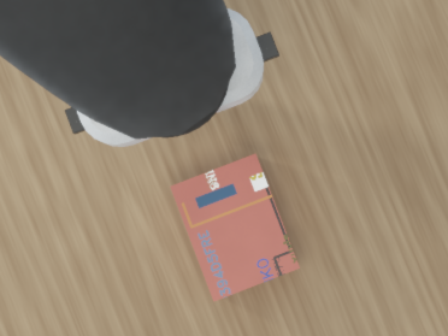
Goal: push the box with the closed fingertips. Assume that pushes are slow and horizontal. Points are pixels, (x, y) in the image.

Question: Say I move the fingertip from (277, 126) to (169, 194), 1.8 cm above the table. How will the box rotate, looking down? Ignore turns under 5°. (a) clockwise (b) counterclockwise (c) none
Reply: b
